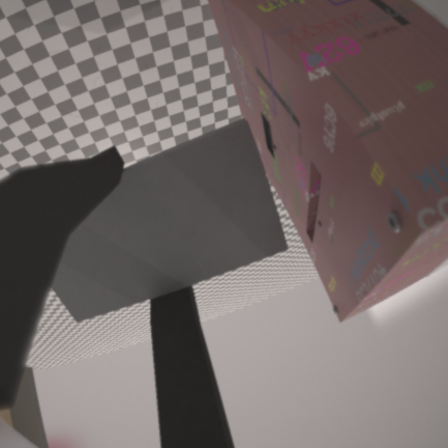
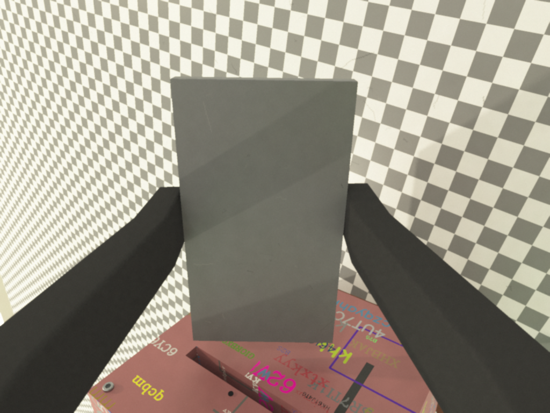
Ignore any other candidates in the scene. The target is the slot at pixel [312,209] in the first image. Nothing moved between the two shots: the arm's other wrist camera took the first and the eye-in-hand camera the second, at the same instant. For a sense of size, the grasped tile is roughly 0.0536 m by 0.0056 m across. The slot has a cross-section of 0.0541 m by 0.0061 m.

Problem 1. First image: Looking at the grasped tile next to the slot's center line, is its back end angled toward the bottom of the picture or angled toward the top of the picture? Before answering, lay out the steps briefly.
Tip at [269, 187]
50 mm back along its center line: [145, 235]
If it were straight, that would be at [147, 242]
The difference has a component of 7.0 px toward the top of the picture
At about 2.64 px/mm, that's 7.0 / 2.64 = 2.7 mm
Its back end leans asin(2.7 / 50) = 3° that way, so its tip points toward the bottom of the picture
Answer: Up

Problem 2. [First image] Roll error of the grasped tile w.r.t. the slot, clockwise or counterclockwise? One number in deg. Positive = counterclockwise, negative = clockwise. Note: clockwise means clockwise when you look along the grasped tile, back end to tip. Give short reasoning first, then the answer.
Across its tip, its midline runs from [245, 119] to [286, 245]
Matched to the slot, that would run from [262, 144] to [273, 218]
So it's rolled about 36° counterclockwise
Answer: 36

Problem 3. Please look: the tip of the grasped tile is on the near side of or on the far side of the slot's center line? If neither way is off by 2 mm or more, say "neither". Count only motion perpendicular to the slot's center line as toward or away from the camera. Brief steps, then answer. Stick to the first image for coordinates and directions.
The first image: tip at [269, 187], slot at [312, 209]
The second image: tip at [263, 337], slot at [241, 382]
Let g be the gap along the axis, d the offset away from the first image's camera, and s the offset downward in the first image
s ≈ -13.4 mm
In the first image it looks 11.2 mm out along the axis: 0.97 g + 0.24 d + 0.01 s = 11.2
In the second image it looks 15.3 mm out along the axis: 0.64 g + 0.72 d - 0.27 s = 15.3
Solving: g = 9.8 mm, d = 7.5 mm
Answer: Far side

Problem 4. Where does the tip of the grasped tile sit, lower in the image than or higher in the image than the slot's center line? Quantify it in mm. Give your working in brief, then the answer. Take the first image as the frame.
Tip at [269, 187], slot at [312, 209]
Gap along the axis ≈ 9.8 mm
Pushed straight in, it lands at [292, 176]
Its miss has a component of 37.9 px toward the top of the picture
Scale that way ≈ 2.82 px/mm
Offset = 37.9 / 2.82 = 13.4 mm
Answer: Higher, 13.4 mm

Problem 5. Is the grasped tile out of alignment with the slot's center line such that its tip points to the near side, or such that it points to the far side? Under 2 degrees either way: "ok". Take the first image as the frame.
ok

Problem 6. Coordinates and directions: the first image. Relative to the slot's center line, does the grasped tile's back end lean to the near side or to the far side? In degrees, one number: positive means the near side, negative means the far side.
-1
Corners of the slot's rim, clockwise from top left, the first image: [310, 159], [321, 175], [312, 244], [306, 231]
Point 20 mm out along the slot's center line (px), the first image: [261, 232]
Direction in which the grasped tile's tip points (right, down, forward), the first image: [0.90, -0.35, -0.24]
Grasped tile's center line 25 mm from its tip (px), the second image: [263, 283]
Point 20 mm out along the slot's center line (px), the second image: [237, 343]
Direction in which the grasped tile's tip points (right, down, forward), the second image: [-0.01, 0.91, 0.41]
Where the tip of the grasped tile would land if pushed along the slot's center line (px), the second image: [263, 355]

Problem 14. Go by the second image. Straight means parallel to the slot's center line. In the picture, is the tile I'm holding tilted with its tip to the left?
Yes

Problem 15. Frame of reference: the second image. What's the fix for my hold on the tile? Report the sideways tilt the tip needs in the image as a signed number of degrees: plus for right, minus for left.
2°

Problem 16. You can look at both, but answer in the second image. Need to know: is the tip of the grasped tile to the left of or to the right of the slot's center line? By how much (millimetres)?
Right, 9.4 mm

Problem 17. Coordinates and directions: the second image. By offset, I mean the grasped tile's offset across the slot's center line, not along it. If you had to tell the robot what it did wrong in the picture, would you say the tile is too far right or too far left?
I'd say it's too far right.
